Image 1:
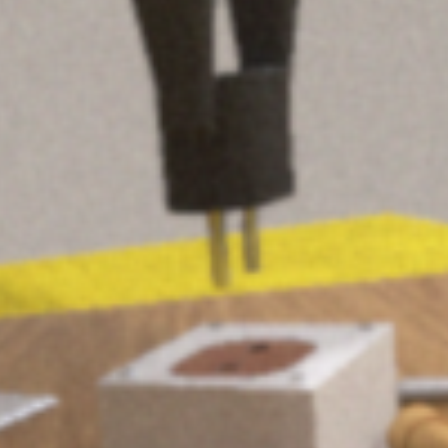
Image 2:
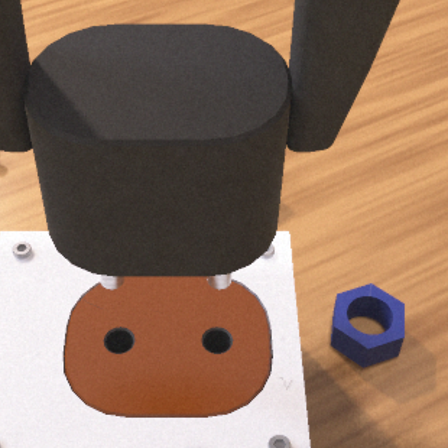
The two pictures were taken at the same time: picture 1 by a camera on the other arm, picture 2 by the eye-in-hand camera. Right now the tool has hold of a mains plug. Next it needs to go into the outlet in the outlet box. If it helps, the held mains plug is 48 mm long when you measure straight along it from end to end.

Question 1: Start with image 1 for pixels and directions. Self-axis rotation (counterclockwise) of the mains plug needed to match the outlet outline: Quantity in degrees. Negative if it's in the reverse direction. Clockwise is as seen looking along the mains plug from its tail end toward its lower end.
0
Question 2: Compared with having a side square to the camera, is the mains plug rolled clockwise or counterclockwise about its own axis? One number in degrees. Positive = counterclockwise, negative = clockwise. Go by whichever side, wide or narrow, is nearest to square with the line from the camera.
-24
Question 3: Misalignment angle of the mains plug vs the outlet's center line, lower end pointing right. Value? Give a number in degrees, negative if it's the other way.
0
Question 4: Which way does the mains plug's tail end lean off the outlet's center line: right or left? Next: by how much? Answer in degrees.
0°
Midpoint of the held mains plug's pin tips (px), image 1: [237, 279]
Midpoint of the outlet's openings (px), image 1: [243, 357]
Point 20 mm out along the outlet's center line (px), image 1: [237, 276]
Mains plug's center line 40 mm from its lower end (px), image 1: [224, 107]
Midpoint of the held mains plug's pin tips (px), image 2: [166, 281]
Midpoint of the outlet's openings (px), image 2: [168, 340]
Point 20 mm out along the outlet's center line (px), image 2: [165, 278]
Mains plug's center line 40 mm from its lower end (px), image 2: [159, 117]
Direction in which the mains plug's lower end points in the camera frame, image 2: [0.00, 0.70, 0.72]
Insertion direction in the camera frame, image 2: [0.00, 0.70, 0.72]
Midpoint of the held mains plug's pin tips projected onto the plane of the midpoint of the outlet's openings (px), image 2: [168, 340]
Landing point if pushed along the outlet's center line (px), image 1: [243, 357]
